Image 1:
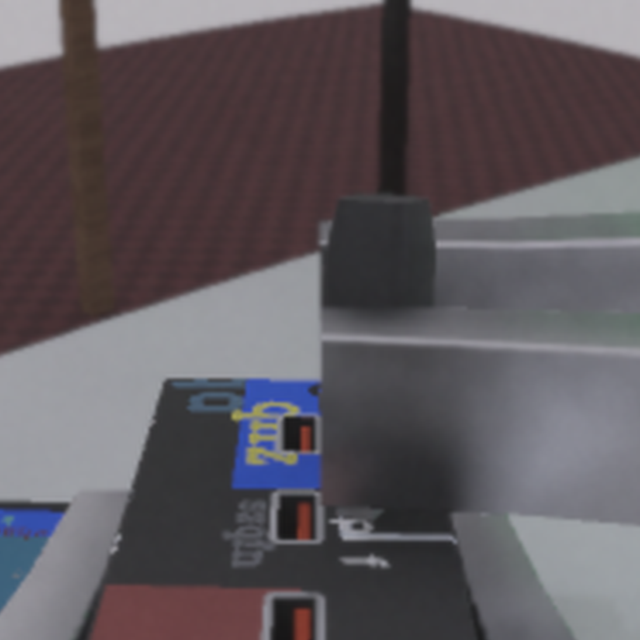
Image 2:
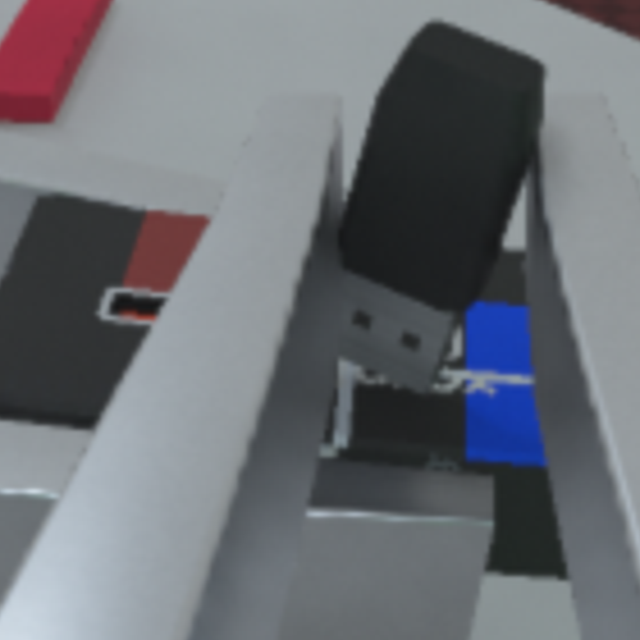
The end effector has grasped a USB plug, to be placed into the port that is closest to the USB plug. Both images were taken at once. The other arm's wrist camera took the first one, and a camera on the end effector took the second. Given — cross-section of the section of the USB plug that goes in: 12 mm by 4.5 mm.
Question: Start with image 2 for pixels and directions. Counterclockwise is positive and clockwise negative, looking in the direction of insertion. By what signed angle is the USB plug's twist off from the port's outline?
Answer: -19°

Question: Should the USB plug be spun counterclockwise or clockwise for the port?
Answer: Counterclockwise

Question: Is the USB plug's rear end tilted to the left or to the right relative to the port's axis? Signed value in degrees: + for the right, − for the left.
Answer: 9

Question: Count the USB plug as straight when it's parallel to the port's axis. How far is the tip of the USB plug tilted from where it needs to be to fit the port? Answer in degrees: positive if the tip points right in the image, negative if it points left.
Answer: -9°

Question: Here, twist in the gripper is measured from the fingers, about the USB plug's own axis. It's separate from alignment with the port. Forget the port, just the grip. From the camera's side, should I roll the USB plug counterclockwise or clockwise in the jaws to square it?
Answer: counterclockwise

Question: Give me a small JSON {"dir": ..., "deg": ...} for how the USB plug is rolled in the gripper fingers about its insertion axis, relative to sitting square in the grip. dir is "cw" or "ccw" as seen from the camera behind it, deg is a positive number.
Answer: {"dir": "cw", "deg": 20}

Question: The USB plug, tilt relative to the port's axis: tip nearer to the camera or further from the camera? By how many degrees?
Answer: further, 1°

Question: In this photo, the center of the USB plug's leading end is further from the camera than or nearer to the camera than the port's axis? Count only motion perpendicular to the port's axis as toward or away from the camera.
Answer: nearer

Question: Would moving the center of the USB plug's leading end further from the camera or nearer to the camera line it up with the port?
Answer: further
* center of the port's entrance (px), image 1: (296, 516)
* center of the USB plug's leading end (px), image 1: (368, 506)
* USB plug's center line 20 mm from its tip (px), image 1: (377, 341)
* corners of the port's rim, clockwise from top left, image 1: (278, 493), (316, 494), (316, 540), (275, 539)
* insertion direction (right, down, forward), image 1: [-0.01, 0.91, 0.42]
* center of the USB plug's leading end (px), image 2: (380, 363)
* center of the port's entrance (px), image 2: (396, 336)
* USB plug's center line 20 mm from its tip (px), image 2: (431, 203)
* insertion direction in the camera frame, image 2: [-0.10, 0.91, 0.41]
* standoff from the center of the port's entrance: 2.4 mm
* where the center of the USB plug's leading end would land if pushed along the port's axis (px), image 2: (378, 381)
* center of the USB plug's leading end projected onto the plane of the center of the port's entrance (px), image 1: (368, 523)

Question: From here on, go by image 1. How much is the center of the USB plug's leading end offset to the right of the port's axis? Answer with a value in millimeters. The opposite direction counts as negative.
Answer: 8.6
